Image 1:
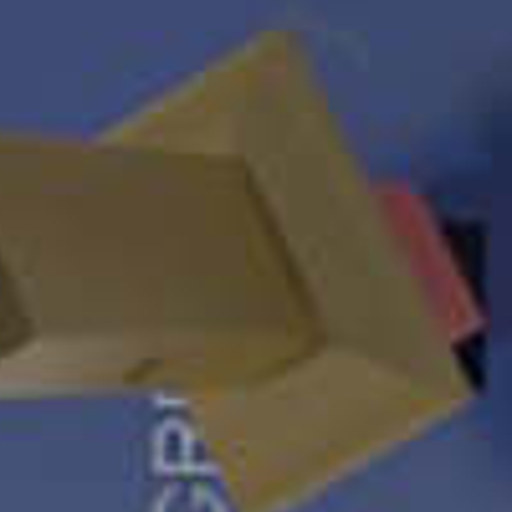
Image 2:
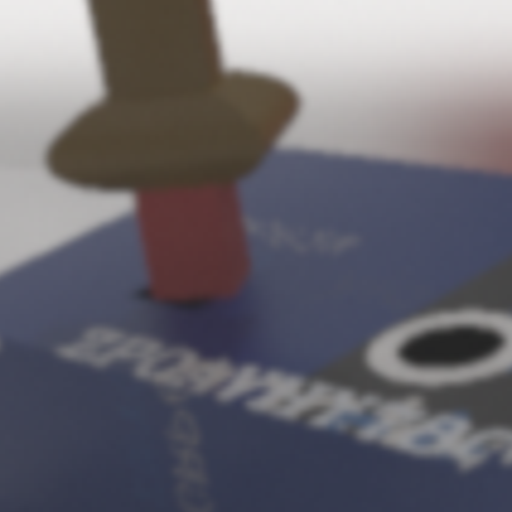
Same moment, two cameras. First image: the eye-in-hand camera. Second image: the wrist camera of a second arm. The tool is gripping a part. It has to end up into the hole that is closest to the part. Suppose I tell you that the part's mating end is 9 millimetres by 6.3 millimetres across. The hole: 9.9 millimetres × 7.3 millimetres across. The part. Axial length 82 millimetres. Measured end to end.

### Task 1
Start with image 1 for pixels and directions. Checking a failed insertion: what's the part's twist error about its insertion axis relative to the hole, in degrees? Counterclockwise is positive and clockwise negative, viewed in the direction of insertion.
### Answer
28.3°
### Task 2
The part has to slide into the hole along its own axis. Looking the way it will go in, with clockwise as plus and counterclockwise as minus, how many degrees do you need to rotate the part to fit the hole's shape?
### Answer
+28.3°
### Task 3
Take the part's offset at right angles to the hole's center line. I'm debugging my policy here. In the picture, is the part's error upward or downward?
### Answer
Upward
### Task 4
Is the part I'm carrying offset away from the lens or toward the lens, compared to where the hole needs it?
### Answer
It's offset away from the lens.
